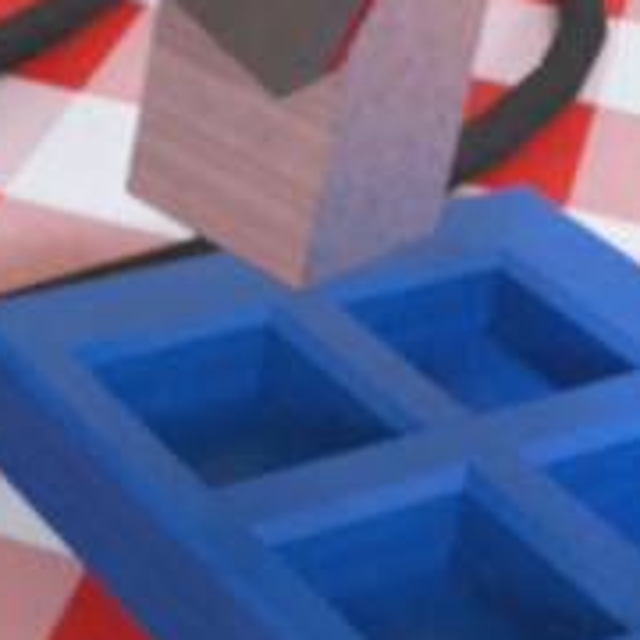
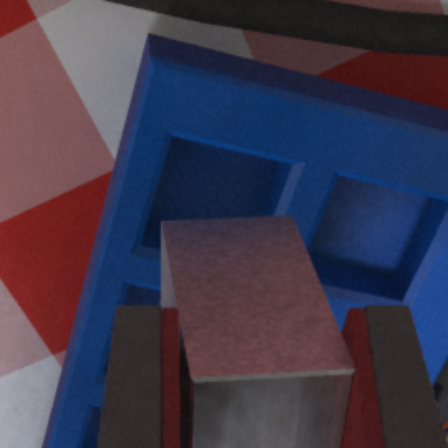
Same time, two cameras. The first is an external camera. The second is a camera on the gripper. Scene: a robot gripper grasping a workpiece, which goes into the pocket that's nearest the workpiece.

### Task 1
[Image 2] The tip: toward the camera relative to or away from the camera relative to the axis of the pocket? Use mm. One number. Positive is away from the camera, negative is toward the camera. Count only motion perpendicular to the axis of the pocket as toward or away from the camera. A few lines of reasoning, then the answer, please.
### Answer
Image 2: tip at (223, 272), pocket at (215, 209)
Image 1: tip at (279, 215), pocket at (243, 388)
Let g be the gap along the axis, d the offset away from image 2's camera, and s the offset to the right in image 2
s ≈ -0.5 mm
In image 2 it looks 9.3 mm out along the axis: 0.47 g + 0.88 d = 9.3
In image 1 it looks 14.6 mm out along the axis: 0.85 g - 0.21 d + 0.48 s = 14.6
Solving: g = 17.7 mm, d = 1.1 mm
Final answer: 1.1
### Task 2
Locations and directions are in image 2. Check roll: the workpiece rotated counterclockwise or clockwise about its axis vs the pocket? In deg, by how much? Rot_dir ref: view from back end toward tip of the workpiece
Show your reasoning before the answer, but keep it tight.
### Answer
Across its tip, its midline runs from (163, 275) to (283, 269)
Matched to the pocket, that would run from (165, 262) to (279, 282)
So it's rolled about 15° counterclockwise
Final answer: Counterclockwise, 15°
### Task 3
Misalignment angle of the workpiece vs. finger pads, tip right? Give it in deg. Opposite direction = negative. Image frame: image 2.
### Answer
-5
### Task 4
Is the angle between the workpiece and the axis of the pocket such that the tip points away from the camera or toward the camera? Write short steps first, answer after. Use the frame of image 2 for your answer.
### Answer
If it were straight, the workpiece would be seen about 32° from end-on
It's seen about 34° from end-on
Its back end leans 34 - 32 = 2° away from the camera, so its tip points toward the camera
Final answer: Toward
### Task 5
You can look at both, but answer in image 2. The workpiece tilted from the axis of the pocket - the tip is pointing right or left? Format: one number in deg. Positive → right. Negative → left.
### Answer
-3
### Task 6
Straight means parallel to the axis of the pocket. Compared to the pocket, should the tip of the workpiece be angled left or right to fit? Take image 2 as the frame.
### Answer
Right.
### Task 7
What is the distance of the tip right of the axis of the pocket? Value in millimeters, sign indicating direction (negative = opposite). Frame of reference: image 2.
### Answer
-0.5
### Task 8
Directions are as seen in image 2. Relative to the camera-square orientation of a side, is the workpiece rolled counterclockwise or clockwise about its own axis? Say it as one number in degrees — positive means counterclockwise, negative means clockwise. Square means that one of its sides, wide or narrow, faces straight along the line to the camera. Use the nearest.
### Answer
-15
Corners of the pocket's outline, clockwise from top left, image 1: (85, 353), (269, 308), (406, 424), (215, 477)
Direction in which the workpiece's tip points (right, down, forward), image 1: [-0.14, 0.93, 0.34]
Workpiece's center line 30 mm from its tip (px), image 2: (258, 402)
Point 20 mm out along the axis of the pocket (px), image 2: (227, 273)
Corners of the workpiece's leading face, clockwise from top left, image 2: (163, 221), (288, 216), (278, 319), (162, 325)
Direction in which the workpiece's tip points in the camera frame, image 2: [-0.09, -0.61, 0.78]
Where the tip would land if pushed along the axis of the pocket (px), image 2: (213, 216)
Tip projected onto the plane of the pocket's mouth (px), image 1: (251, 395)
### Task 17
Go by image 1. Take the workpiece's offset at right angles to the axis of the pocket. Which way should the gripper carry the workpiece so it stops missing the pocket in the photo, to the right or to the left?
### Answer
It should carry it to the left.
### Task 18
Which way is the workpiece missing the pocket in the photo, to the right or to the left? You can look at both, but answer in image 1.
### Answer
It's missing it to the right.
